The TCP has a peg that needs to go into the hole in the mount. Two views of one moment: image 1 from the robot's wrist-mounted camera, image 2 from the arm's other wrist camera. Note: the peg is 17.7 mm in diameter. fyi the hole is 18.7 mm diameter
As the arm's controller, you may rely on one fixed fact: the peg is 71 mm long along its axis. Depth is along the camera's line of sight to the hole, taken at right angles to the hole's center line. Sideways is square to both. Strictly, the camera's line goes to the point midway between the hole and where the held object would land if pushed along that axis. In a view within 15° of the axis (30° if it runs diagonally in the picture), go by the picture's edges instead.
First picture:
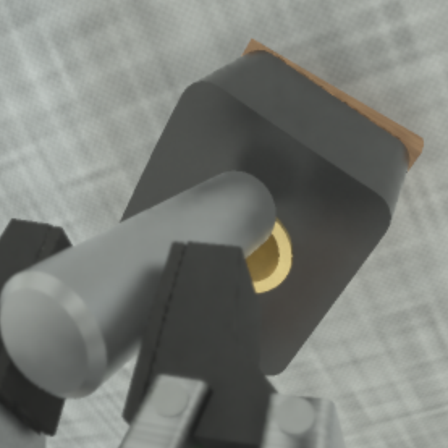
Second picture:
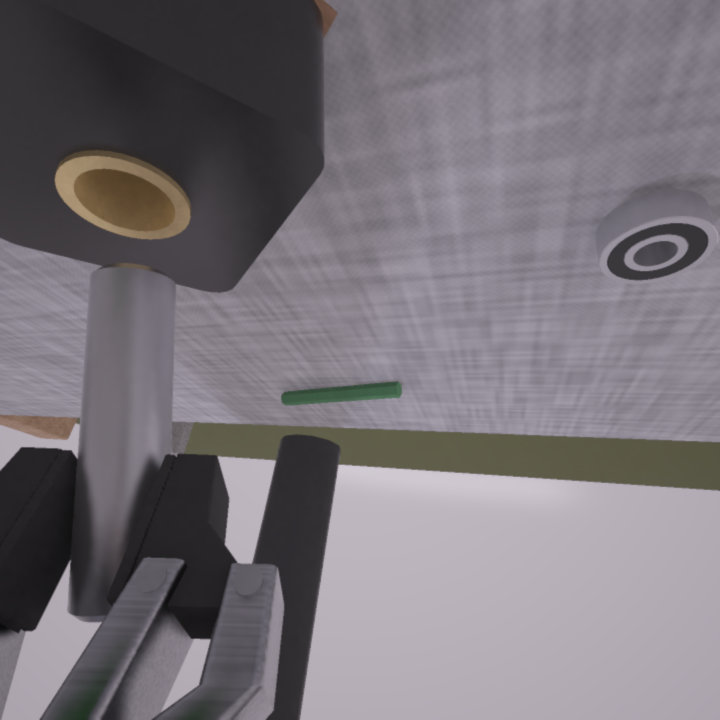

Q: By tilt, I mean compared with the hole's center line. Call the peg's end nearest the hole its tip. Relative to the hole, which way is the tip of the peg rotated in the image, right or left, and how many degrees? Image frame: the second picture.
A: Left, 6 degrees

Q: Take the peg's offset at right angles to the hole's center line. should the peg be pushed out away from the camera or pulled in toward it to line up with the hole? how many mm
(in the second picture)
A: pulled in toward the camera, 14.5 mm

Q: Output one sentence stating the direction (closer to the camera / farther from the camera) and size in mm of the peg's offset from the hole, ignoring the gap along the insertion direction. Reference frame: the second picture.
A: The peg is 14.5 mm farther from the camera.

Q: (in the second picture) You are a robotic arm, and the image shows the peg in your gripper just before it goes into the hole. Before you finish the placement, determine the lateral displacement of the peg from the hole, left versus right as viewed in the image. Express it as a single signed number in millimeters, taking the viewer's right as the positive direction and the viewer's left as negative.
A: +4.0 mm

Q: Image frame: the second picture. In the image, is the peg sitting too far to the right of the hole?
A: Yes

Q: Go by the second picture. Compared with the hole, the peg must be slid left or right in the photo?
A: Left

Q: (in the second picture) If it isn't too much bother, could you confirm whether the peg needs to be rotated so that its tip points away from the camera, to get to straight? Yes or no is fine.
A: Yes

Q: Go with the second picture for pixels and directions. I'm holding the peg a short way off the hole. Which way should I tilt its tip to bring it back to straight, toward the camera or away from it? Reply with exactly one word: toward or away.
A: away

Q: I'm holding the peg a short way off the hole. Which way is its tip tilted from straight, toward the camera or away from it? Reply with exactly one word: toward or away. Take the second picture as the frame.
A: toward
